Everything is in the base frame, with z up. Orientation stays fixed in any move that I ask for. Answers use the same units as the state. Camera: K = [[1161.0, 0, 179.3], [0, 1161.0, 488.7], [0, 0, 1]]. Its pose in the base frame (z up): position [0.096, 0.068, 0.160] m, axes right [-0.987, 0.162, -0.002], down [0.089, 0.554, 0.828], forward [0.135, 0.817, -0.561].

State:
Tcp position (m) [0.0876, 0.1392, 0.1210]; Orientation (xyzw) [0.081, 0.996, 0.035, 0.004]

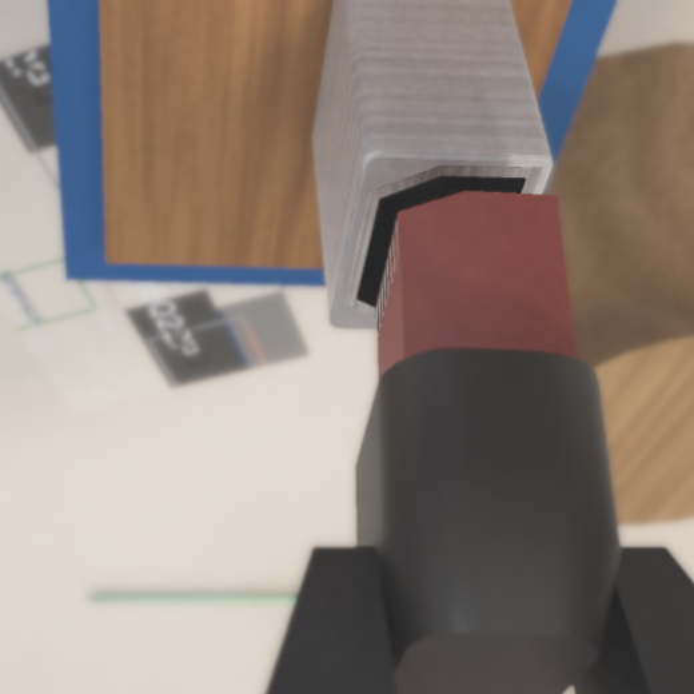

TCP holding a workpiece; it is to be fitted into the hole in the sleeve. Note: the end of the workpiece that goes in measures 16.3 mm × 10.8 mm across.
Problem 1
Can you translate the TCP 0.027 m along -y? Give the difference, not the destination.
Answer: [0.0000, -0.0270, 0.0000]
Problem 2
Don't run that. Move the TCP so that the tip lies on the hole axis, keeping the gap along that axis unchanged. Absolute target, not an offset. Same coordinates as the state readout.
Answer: [0.0884, 0.1456, 0.1210]
